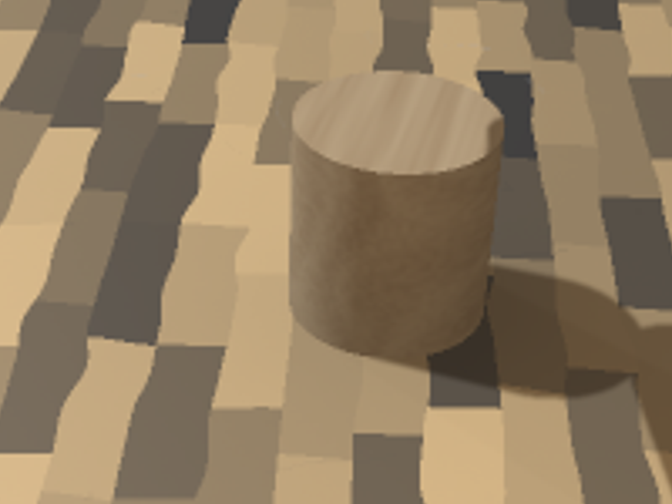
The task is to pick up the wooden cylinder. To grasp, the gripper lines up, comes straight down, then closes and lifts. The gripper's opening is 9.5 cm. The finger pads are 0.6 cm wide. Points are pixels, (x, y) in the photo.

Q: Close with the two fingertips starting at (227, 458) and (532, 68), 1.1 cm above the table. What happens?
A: It's held firmly, and lifts cleanly.
